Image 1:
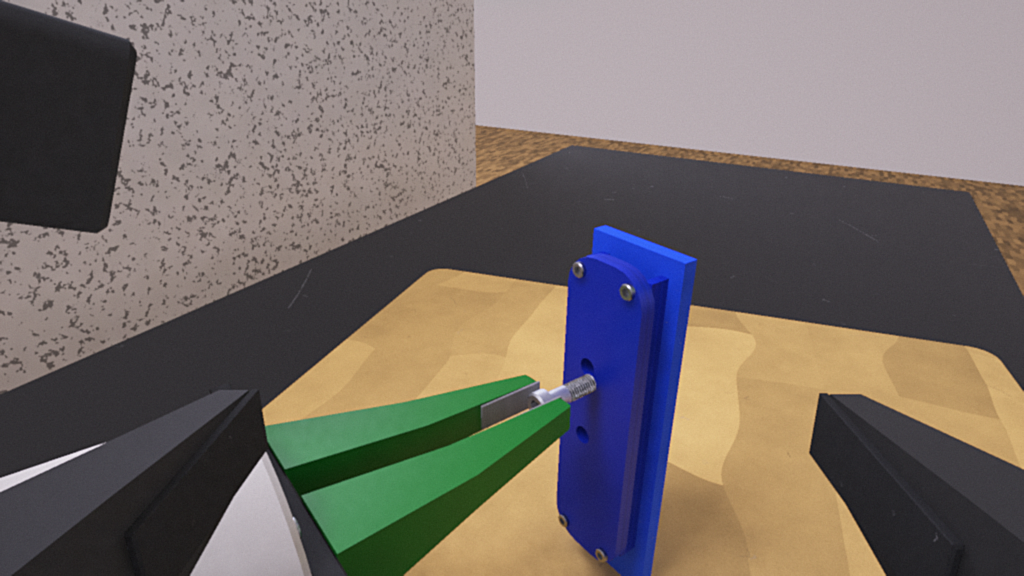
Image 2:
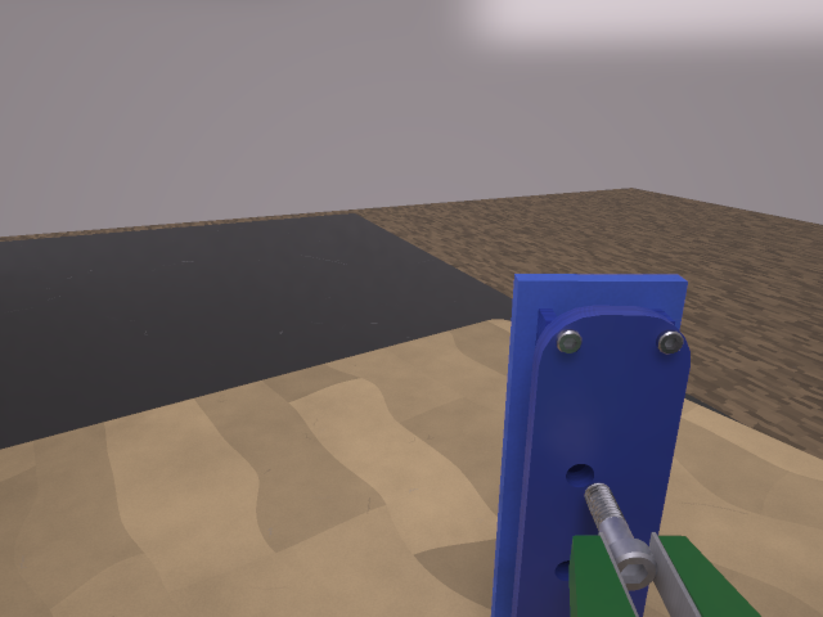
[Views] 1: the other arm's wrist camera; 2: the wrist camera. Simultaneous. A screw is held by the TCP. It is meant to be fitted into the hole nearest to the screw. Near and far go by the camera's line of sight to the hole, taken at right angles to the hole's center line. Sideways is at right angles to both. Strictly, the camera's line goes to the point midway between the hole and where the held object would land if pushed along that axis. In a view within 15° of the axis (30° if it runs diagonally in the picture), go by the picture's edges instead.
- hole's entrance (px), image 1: (587, 367)
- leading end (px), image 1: (590, 382)
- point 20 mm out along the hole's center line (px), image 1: (540, 387)
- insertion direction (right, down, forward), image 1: [0.80, -0.24, 0.56]
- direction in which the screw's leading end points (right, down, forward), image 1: [0.79, -0.25, 0.55]
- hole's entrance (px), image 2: (580, 475)
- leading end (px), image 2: (597, 493)
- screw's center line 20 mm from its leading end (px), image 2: (628, 562)
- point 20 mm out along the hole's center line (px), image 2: (608, 540)
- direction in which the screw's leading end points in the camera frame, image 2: [0.00, -0.36, 0.93]
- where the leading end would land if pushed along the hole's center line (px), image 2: (594, 488)
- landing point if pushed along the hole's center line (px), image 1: (594, 380)

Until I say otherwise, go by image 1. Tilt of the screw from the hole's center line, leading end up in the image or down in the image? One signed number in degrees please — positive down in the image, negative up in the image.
-1

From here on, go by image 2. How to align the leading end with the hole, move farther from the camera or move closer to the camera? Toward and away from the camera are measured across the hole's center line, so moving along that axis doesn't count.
closer

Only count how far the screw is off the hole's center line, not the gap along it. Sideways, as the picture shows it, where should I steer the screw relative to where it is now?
Further left

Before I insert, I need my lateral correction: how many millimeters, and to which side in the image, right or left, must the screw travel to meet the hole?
2 mm, left
